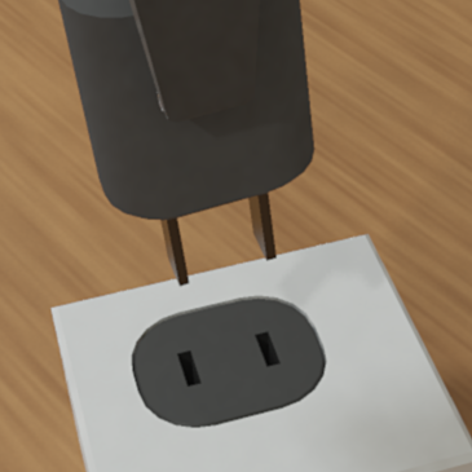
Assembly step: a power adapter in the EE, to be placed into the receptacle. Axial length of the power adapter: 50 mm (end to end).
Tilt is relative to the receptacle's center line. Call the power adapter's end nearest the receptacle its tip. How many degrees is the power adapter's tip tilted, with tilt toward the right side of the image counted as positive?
3°
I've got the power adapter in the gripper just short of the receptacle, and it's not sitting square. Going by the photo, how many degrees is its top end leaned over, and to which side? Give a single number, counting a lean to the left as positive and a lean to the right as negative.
3°
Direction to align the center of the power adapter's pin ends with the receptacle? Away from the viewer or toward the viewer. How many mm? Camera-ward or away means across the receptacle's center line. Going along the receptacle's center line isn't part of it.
4.7 mm away
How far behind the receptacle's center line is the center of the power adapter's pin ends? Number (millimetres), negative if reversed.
-4.7
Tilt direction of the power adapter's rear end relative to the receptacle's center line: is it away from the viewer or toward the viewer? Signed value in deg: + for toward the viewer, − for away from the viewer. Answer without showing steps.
-3
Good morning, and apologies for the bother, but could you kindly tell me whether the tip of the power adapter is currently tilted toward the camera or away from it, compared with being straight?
Toward
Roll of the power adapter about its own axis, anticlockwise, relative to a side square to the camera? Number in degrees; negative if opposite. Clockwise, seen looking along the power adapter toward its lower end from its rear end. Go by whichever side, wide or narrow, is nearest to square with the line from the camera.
10
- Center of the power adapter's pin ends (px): [222, 260]
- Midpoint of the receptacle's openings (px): [228, 358]
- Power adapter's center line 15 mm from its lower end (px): [209, 177]
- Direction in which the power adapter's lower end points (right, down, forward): [0.09, 0.78, 0.62]
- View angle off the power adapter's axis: 48°
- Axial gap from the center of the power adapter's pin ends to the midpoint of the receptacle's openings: 26.5 mm
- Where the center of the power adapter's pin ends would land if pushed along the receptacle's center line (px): [232, 381]
